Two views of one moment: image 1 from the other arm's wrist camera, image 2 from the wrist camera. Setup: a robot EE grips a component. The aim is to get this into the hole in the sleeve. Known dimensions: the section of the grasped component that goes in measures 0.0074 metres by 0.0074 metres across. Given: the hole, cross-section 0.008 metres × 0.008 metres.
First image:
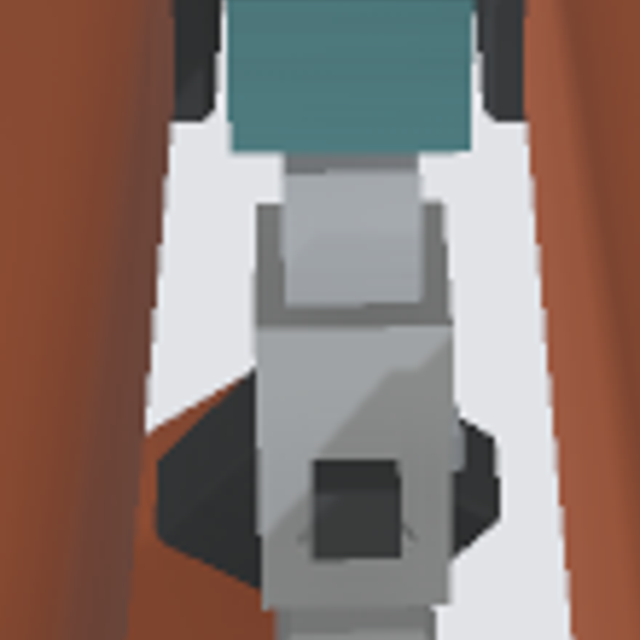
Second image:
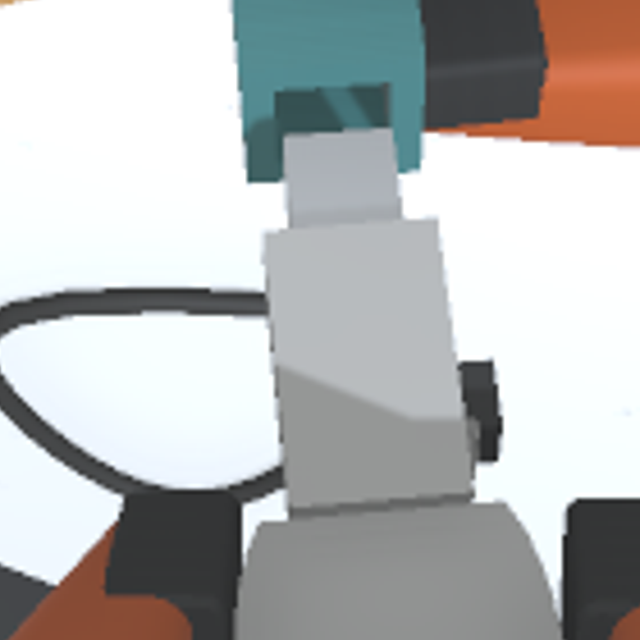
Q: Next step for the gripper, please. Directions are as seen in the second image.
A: It's lined up and straight, so push it straight in.
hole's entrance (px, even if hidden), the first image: (347, 85)
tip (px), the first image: (349, 134)
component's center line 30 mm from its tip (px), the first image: (354, 550)
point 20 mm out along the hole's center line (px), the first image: (347, 373)
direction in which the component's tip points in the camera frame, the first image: [-0.01, -0.87, -0.48]
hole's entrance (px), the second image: (333, 123)
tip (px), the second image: (337, 163)
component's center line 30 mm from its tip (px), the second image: (383, 552)
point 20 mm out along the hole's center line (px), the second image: (359, 371)
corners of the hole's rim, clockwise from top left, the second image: (273, 90), (391, 82), (390, 154), (277, 162)
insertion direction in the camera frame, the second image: [-0.10, -0.91, 0.39]
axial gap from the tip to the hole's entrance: 3.3 mm
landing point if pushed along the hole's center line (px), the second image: (333, 124)
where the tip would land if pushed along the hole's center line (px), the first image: (349, 85)
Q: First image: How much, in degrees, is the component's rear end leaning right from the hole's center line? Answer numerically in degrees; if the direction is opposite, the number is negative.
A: 0.6
